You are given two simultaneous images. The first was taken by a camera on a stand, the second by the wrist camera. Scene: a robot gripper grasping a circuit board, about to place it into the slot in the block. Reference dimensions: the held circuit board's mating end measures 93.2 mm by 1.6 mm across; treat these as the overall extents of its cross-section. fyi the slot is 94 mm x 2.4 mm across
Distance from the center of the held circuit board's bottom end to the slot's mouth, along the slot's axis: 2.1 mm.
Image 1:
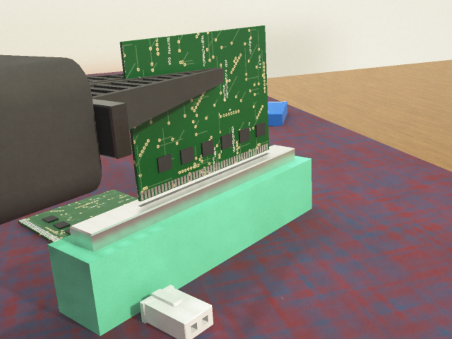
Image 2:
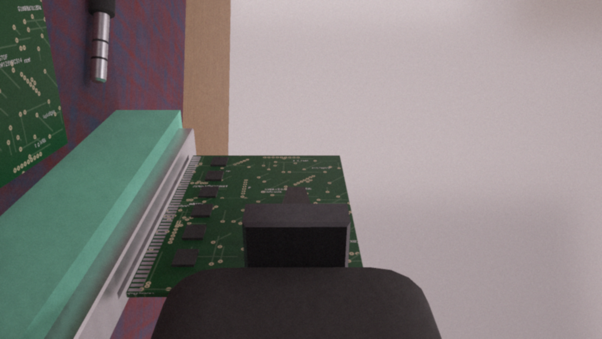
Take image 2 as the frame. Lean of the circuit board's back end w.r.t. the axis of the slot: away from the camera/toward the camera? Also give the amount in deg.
0.0°
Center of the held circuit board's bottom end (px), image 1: [212, 172]
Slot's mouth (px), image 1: [212, 176]
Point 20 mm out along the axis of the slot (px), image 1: [209, 137]
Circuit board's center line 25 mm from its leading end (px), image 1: [208, 122]
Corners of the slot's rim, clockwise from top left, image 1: [140, 204], [265, 153], [268, 154], [144, 205]
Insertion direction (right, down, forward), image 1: [0.05, 0.95, 0.30]
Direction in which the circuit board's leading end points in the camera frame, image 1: [0.05, 0.95, 0.30]
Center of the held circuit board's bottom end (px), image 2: [167, 209]
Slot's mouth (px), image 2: [162, 209]
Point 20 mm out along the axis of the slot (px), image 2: [216, 209]
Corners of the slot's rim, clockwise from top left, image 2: [187, 155], [188, 160], [120, 295], [119, 289]
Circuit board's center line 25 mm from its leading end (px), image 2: [236, 208]
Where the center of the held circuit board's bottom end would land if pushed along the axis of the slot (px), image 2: [162, 209]
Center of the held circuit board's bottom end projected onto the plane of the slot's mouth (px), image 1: [212, 176]
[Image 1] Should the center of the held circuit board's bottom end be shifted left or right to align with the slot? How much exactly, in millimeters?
0 mm
